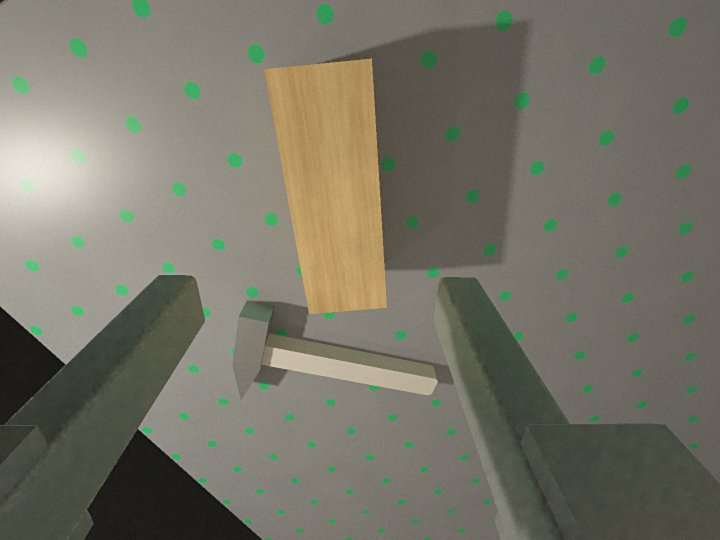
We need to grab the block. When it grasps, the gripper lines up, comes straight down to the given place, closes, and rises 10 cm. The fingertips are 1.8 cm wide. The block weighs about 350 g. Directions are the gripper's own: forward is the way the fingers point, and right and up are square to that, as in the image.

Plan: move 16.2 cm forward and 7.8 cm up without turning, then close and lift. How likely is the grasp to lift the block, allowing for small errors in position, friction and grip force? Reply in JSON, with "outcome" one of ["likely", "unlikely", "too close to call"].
{"outcome": "too close to call"}
